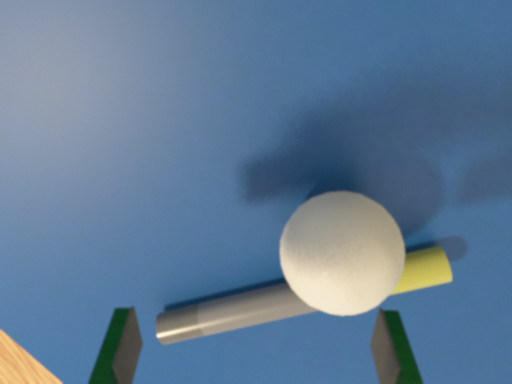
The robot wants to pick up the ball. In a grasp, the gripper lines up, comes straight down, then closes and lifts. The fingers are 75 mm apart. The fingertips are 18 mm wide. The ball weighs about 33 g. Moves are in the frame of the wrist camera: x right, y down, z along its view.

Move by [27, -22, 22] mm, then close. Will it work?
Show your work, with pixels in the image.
Open fingertips: [227, 248] and [429, 249]
Their height above the table: 29 mm
Way in: clear.
The fingers overlap it by 18 mm from their tips.
Width at the pads: 45 mm
Once gripped, the pads press on it about 10° from head-on.
Weight: about 33 g
Center of mass: [340, 251], 6 mm horizontally from the middle of where it's gripped
The pads can hold that.
Answer: Yes.

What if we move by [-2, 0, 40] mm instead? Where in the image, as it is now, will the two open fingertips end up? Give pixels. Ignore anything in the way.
[159, 294] and [341, 295]

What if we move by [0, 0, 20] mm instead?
[154, 307] and [358, 309]
